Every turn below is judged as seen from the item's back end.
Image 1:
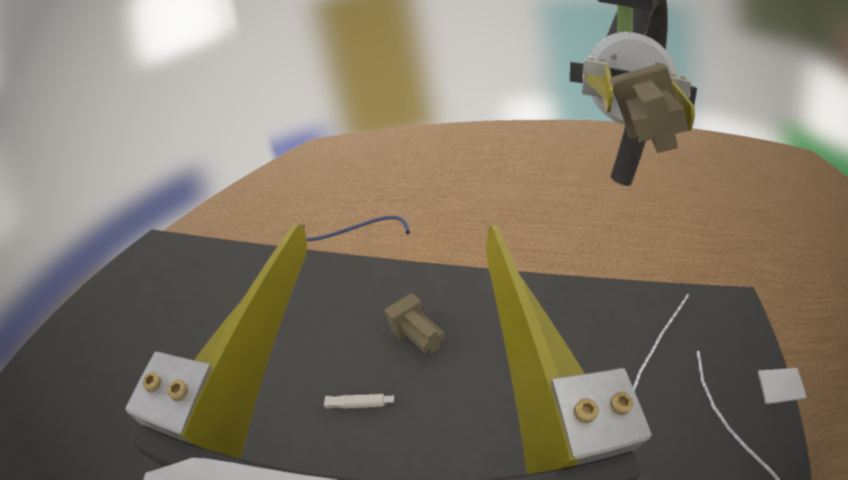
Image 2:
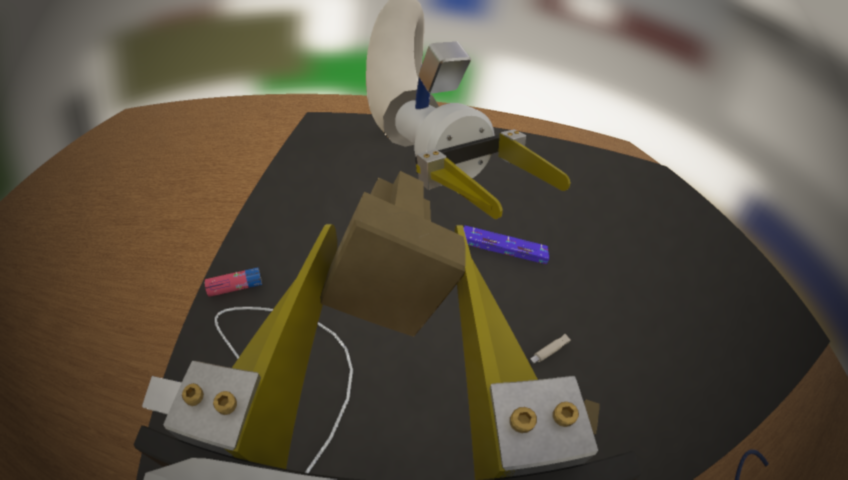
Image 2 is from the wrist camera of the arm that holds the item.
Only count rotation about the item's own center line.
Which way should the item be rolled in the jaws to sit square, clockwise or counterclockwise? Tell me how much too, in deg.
Counterclockwise, 27°

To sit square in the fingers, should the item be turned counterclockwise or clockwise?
Counterclockwise
